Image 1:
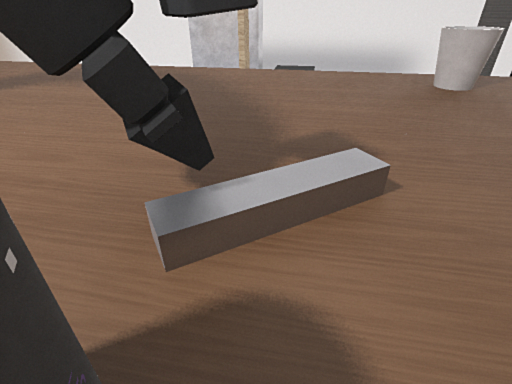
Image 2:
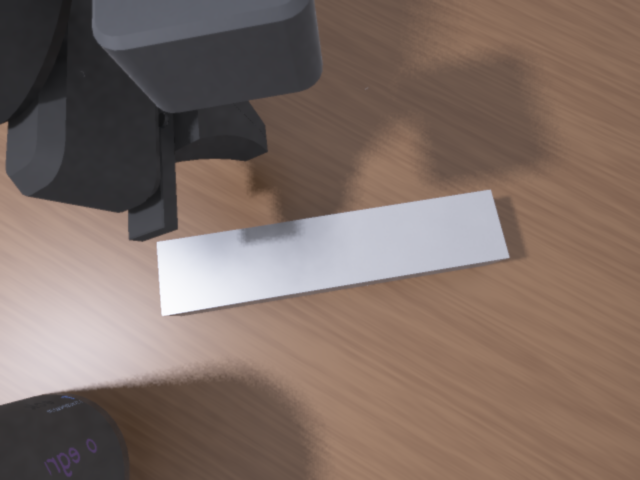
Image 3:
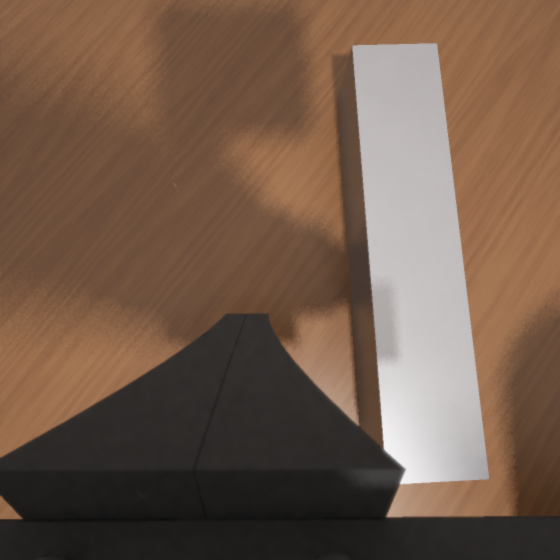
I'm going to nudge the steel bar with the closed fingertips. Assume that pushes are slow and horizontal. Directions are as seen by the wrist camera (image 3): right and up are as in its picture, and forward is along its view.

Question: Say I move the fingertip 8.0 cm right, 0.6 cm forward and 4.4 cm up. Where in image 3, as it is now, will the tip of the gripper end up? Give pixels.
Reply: [463, 209]

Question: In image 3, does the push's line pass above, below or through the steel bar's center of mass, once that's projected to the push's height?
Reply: Through it

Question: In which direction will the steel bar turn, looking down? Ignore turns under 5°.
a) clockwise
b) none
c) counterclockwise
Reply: b

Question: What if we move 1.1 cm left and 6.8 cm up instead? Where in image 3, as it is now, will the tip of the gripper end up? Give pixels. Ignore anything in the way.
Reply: [217, 137]

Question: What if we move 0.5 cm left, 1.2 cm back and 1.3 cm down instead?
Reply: [228, 380]
